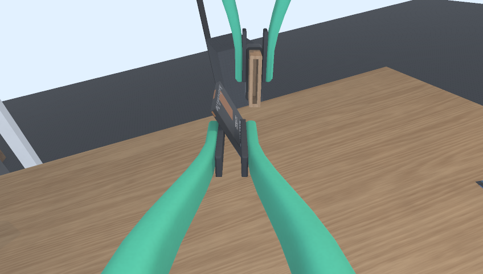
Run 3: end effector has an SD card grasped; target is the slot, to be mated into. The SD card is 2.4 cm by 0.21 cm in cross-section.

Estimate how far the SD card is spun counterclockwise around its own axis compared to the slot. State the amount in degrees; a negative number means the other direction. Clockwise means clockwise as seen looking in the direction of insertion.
29

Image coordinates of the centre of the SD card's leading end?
(231, 103)

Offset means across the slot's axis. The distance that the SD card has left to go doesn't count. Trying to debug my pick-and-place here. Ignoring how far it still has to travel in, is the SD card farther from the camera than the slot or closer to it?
Farther

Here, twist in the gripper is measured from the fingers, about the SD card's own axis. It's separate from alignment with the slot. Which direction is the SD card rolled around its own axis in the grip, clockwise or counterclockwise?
counterclockwise

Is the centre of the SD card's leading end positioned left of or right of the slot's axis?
left

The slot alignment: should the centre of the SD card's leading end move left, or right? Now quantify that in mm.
right, 12.6 mm

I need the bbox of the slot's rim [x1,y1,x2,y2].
[252, 59, 258, 104]

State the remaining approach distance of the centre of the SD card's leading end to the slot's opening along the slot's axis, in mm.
24.4 mm

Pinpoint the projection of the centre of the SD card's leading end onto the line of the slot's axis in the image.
(258, 99)

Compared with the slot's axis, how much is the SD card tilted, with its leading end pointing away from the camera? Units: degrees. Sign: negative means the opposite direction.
0

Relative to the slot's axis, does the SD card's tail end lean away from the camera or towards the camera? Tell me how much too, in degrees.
0°

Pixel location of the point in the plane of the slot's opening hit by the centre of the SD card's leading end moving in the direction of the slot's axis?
(231, 86)

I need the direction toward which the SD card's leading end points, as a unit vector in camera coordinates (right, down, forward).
[-0.02, -0.47, 0.88]

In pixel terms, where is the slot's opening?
(255, 82)

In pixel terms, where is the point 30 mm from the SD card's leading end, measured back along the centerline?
(230, 134)

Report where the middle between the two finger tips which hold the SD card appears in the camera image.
(232, 127)

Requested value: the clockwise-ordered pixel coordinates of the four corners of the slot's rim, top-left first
(253, 59), (258, 59), (256, 104), (252, 104)
